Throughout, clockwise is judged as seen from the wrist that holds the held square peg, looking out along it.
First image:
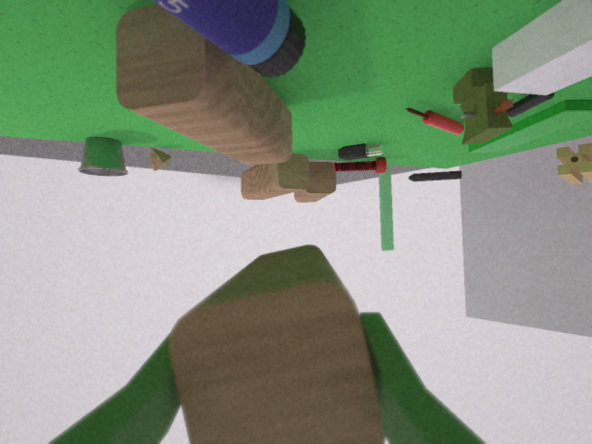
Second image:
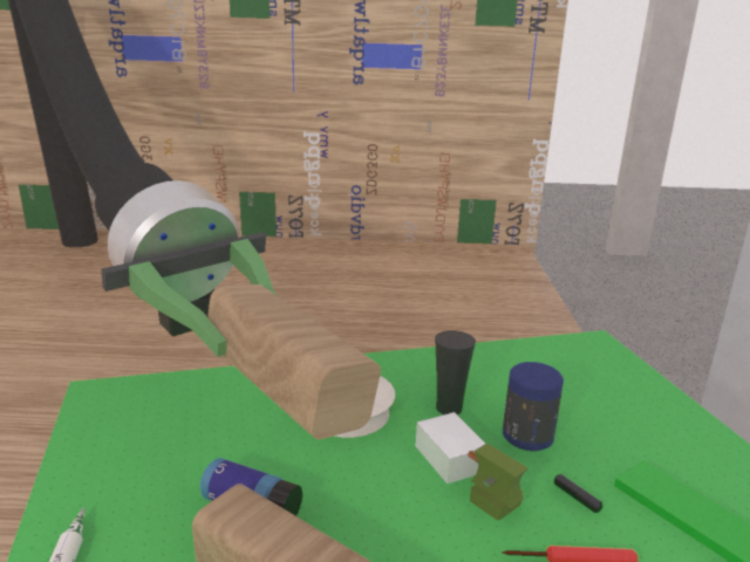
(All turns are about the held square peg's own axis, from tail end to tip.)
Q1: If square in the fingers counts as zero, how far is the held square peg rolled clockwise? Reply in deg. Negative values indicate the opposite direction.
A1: -12
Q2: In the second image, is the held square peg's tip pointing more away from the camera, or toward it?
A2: Toward
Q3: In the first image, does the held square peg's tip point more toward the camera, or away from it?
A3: Away
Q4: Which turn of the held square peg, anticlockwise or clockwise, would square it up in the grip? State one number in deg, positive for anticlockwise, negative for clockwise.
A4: -12
